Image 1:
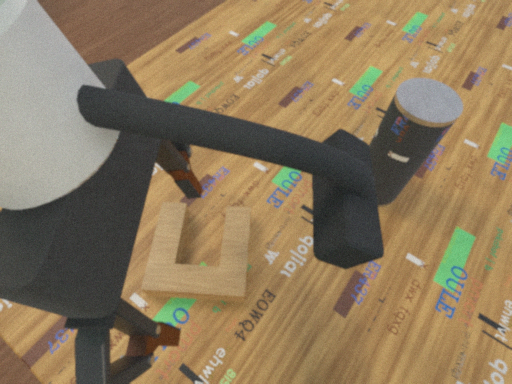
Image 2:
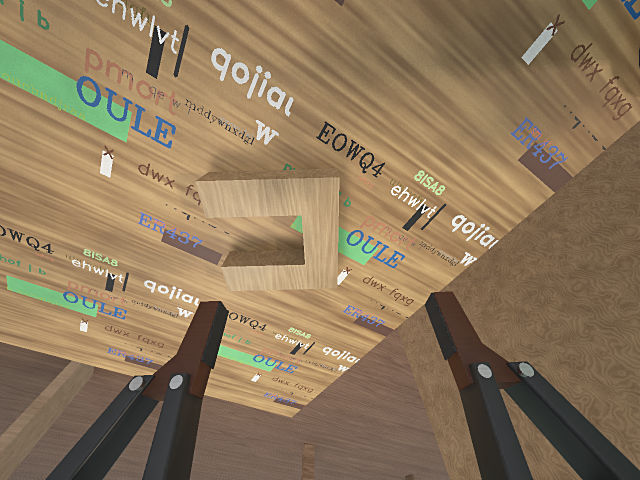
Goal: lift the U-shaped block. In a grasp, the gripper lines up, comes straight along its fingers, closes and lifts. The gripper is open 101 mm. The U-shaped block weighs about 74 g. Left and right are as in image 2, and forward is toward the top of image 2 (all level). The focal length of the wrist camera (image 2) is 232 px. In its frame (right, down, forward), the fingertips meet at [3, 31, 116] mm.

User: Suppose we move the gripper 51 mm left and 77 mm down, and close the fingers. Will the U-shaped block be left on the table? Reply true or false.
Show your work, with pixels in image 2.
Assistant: Open fingertips: [193, 232] and [321, 227]
Their height above the table: 7 mm
Way in: a finger hits the U-shaped block at [323, 248].
Answer: true
